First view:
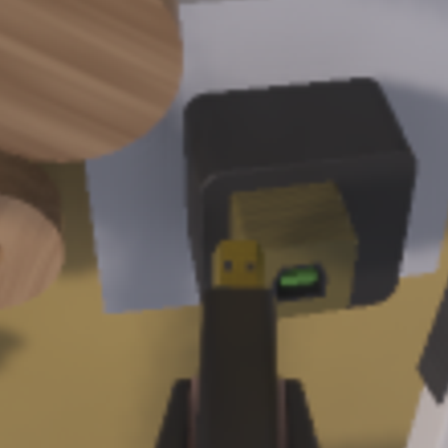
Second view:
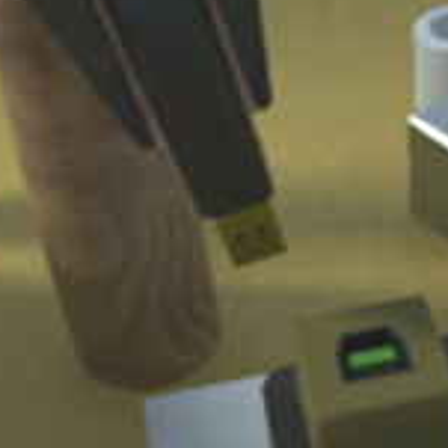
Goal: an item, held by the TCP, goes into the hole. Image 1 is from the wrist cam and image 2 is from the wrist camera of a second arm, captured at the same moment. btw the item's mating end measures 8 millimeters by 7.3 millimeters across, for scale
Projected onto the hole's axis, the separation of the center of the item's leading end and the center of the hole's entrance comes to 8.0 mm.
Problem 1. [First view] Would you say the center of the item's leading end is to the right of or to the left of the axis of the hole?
Left
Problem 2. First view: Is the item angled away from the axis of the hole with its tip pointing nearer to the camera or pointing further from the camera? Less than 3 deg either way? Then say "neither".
neither
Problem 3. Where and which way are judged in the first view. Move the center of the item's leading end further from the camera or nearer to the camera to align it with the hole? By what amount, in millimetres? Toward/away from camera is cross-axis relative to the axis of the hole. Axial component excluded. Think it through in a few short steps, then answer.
The first view: tip at (239, 255), hole at (299, 283)
The second view: tip at (257, 245), hole at (371, 352)
Let g be the gap along the axis, d the offset away from the first view's camera, and s the offset to the right in the first view
s ≈ -8.7 mm
In the first view it looks -7.0 mm out along the axis: 0.76 g + 0.64 d + 0.02 s = -7.0
In the second view it looks 16.6 mm out along the axis: 0.67 g - 0.68 d + 0.28 s = 16.6
Solving: g = 8.0 mm, d = -20.1 mm
Answer: Further, 20.1 mm
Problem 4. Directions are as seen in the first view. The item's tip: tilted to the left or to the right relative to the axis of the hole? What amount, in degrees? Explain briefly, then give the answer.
Tip at (239, 255)
30 mm back along its center line: (237, 409)
If it were straight, that would be at (275, 406)
The difference has a component of 37.2 px to the left
At about 7.19 px/mm, that's 37.2 / 7.19 = 5.2 mm
Its tail end leans asin(5.2 / 30) = 10° that way, so its tip points to the right
Answer: Right, 10 deg
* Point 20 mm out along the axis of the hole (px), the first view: (325, 369)
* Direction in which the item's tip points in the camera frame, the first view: [0.00, -0.56, 0.83]
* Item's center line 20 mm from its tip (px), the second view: (215, 140)
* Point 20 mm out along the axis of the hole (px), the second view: (365, 248)
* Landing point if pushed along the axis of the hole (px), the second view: (263, 284)
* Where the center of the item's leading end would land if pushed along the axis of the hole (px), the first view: (231, 221)
